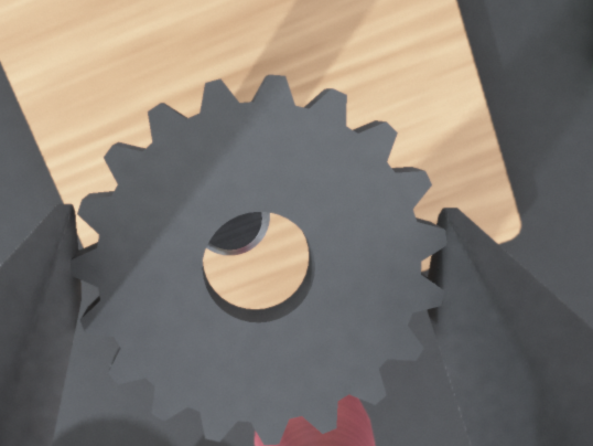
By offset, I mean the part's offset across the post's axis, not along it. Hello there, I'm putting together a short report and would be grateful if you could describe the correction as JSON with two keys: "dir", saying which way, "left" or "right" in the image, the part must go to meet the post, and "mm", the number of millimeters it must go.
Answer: {"dir": "left", "mm": 4}

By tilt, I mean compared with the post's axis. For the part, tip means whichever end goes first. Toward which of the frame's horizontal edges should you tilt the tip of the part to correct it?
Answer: Toward the top edge

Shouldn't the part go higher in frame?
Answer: Yes

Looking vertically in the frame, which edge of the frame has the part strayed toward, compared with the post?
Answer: The bottom edge
